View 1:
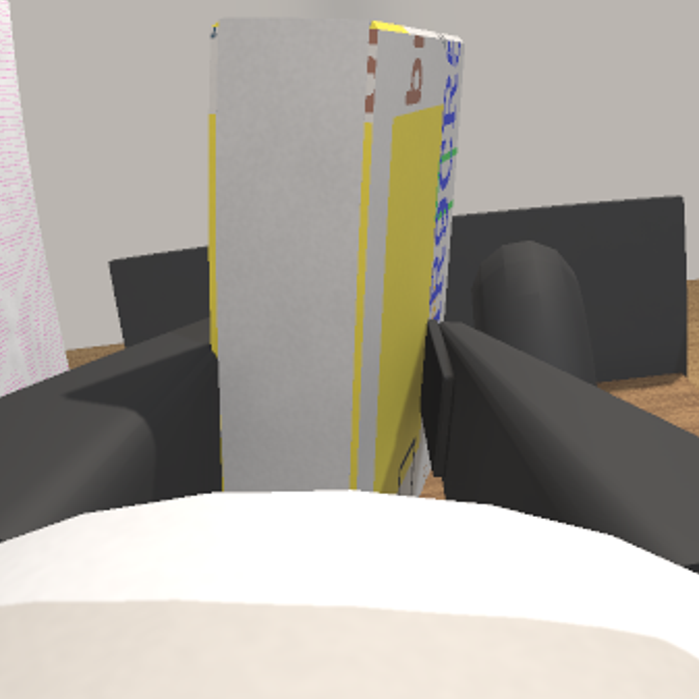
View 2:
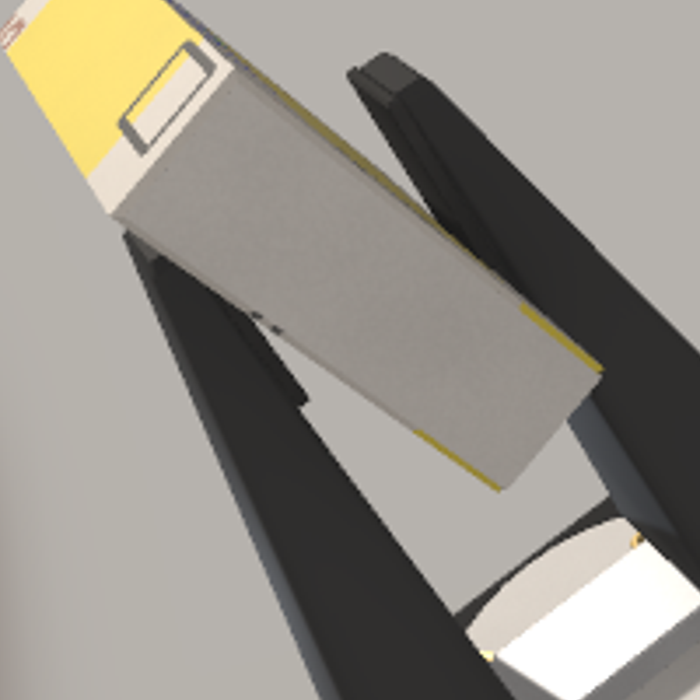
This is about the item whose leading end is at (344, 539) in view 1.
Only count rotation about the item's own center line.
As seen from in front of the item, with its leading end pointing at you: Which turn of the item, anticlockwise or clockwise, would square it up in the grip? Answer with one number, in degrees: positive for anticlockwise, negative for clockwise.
-17

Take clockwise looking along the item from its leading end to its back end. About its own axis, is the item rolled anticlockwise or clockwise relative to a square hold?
Anticlockwise

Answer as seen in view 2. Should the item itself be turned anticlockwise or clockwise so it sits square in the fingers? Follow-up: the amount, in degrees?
17 degrees clockwise

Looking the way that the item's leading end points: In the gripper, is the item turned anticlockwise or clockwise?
Clockwise
